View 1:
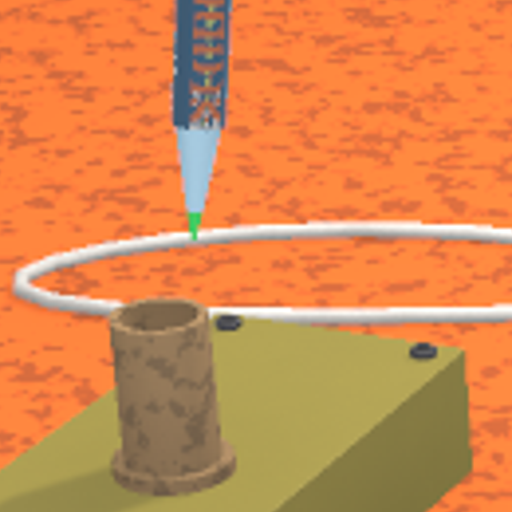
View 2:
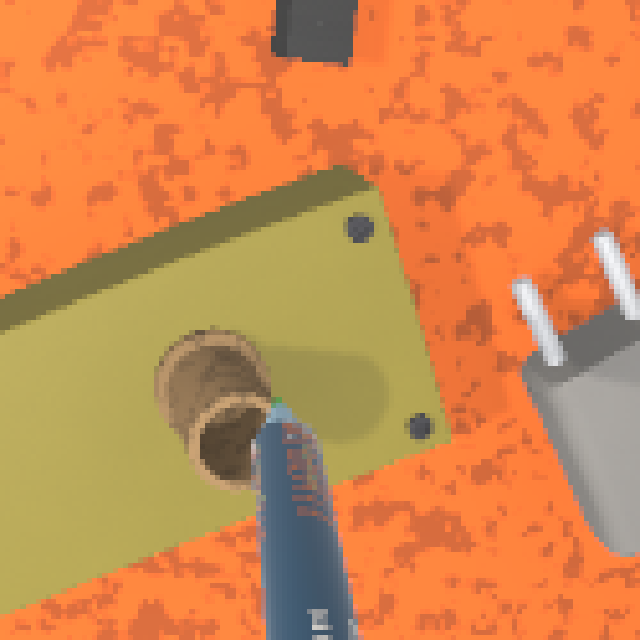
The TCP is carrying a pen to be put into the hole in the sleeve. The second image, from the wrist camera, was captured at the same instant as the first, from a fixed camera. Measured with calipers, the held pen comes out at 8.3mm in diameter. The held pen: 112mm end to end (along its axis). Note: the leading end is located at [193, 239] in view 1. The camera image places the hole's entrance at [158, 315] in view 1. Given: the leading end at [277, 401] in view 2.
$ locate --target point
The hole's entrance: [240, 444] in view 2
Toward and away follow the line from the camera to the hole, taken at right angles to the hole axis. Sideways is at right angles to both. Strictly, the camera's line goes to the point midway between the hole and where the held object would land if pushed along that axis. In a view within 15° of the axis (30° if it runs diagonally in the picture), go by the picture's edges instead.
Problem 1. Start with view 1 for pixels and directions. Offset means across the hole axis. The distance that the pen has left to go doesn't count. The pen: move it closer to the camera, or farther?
Farther
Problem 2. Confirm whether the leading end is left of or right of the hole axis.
Right
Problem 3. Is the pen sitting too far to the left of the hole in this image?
No
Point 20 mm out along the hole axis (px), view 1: [146, 197]
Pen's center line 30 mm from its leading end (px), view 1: [201, 48]
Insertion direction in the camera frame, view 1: [-0.01, 0.88, 0.47]
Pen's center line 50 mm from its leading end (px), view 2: [304, 575]
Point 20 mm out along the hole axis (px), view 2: [266, 499]
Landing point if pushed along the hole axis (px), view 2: [253, 361]
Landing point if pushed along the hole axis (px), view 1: [203, 338]
